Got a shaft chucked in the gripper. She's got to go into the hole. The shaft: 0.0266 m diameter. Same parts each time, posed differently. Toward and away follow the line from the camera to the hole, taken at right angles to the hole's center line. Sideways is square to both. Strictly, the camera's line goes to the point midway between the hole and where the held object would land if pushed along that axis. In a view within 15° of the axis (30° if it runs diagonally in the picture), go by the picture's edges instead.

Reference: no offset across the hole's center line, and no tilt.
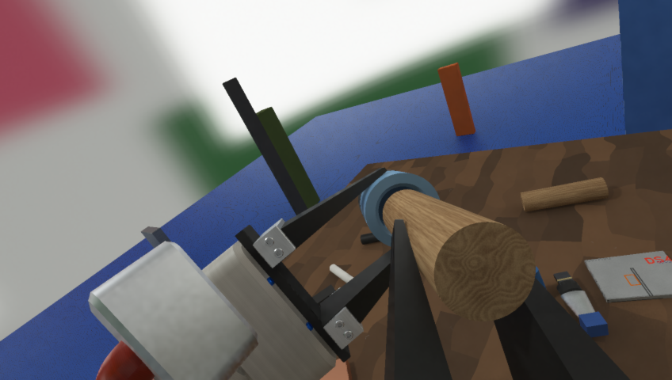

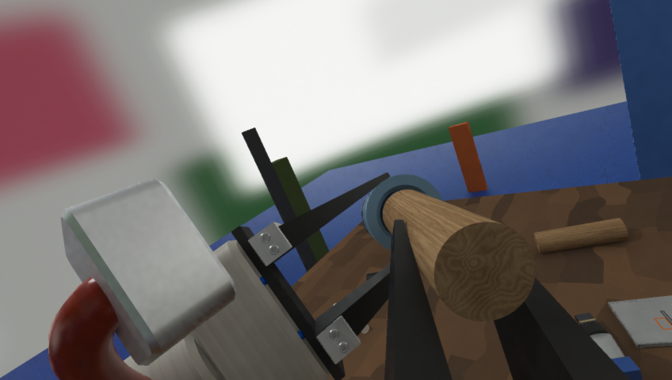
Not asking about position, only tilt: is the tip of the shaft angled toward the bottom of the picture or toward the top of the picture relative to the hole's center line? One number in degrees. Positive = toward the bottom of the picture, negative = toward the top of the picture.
-9.7

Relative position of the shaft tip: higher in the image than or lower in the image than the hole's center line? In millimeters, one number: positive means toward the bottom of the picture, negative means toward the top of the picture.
0.2

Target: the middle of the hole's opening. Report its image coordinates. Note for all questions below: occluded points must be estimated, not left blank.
[405, 213]

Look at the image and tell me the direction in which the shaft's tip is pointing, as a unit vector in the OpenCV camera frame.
[-0.02, -0.09, 1.00]

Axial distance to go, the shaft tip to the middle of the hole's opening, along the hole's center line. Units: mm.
Unclear when looking along the axis: about 0 to 17 mm. A look from the side would help.

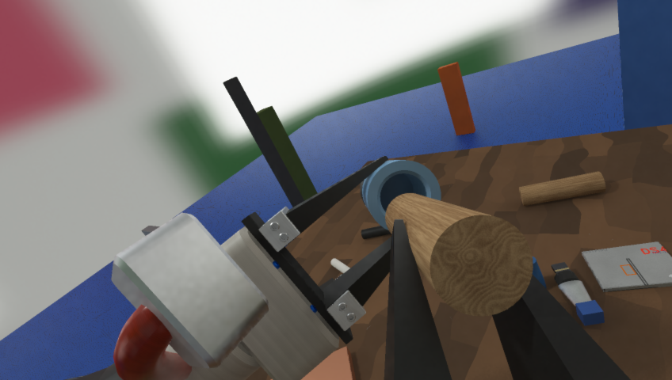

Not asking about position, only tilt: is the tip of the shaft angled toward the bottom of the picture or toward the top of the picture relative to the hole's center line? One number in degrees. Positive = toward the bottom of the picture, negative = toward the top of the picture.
2.3

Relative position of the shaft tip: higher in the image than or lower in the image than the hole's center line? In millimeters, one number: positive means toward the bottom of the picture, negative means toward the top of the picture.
9.1

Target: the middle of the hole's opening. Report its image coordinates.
[404, 197]

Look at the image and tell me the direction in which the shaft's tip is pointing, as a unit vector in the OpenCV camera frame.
[0.01, -0.05, 1.00]

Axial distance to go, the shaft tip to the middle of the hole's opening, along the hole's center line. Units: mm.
Unclear when looking along the axis: about 11 to 31 mm. A look from the side would help.

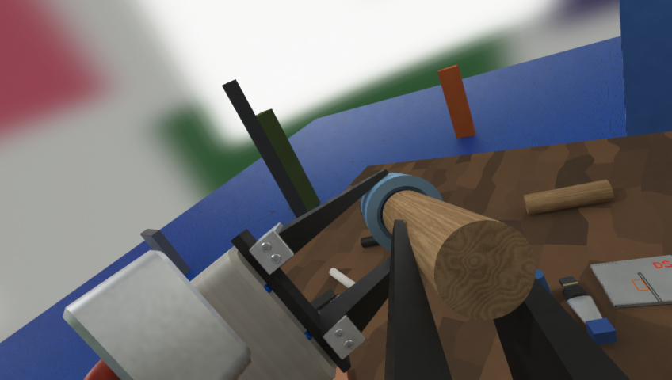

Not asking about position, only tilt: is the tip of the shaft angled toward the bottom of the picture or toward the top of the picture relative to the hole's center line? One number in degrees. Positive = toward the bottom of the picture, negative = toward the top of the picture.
0.2

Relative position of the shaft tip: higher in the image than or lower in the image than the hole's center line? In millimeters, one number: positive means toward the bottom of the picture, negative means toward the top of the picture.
-0.5

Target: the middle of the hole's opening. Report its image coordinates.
[406, 215]

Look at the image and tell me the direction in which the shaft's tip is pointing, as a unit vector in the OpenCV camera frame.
[-0.02, -0.08, 1.00]

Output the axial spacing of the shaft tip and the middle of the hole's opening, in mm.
2.1 mm

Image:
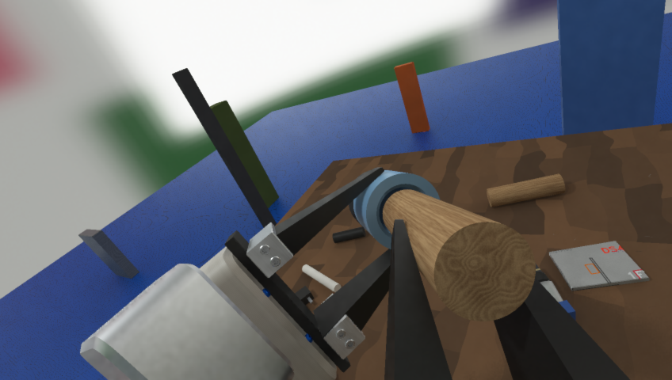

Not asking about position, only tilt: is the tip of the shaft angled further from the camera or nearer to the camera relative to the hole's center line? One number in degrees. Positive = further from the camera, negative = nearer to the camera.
7.2

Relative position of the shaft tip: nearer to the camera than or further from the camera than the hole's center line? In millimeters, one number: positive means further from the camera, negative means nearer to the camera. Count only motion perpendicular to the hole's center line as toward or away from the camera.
0.0

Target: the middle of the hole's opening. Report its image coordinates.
[404, 212]

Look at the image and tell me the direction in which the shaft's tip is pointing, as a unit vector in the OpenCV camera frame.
[-0.02, -0.09, 1.00]

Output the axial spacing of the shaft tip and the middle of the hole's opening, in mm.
3.9 mm

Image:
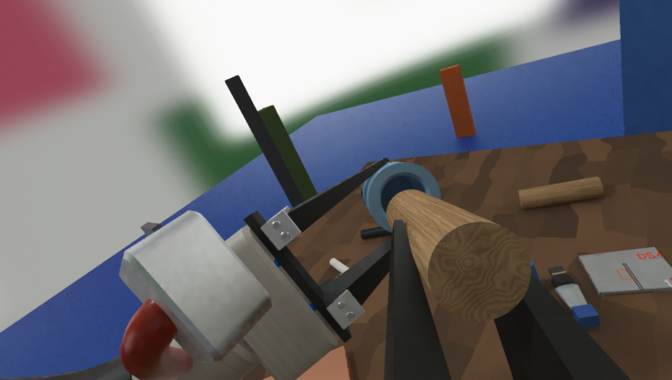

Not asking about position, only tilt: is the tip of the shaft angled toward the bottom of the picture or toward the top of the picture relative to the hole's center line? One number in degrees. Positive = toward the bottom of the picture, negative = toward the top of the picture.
0.0

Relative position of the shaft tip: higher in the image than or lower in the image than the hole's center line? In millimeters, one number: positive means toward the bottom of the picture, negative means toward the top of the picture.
5.9

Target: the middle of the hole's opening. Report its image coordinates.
[404, 198]

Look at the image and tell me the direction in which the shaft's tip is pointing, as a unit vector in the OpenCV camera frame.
[0.02, -0.09, 1.00]

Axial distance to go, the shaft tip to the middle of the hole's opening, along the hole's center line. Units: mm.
Unclear when looking along the axis: about 13 to 34 mm. A look from the side would help.

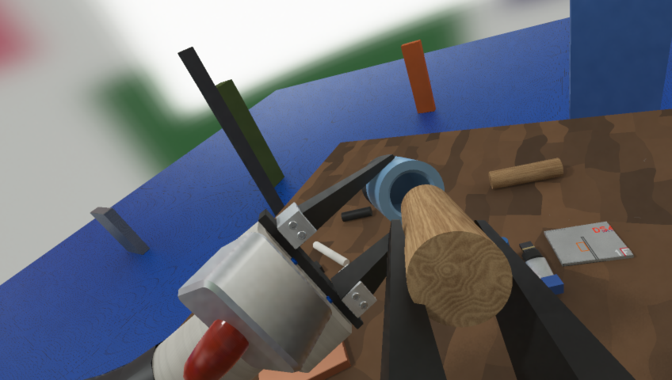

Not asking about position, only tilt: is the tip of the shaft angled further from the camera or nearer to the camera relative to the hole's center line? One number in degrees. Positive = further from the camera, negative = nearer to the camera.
16.0

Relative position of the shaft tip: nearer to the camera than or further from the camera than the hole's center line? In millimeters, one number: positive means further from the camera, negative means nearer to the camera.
-2.5

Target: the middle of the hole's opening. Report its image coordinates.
[412, 194]

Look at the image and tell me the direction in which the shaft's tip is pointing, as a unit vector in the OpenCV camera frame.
[0.17, -0.14, 0.98]

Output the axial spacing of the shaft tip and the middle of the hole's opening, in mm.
31.9 mm

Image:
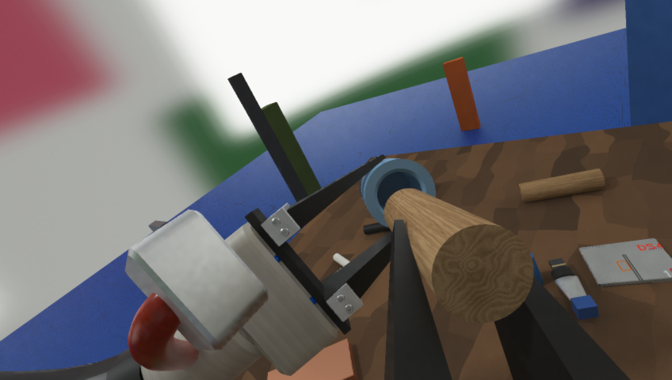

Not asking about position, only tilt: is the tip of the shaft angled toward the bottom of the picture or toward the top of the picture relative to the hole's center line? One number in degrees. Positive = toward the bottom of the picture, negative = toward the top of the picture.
0.0

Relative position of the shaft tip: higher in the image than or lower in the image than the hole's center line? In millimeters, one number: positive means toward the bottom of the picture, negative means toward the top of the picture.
6.9

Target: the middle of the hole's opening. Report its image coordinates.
[400, 194]

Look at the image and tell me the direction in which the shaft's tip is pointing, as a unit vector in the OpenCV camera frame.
[0.00, -0.10, 0.99]

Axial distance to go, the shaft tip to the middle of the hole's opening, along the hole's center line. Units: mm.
Unclear when looking along the axis: about 18 to 39 mm. A look from the side would help.
